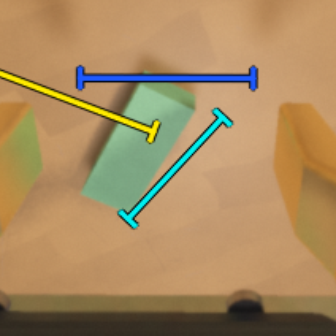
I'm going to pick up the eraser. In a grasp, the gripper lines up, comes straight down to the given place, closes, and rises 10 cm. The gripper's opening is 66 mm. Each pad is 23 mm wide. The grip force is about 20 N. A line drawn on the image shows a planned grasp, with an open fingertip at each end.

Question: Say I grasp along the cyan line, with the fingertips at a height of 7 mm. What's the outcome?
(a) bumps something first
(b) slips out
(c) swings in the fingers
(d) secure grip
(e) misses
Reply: b
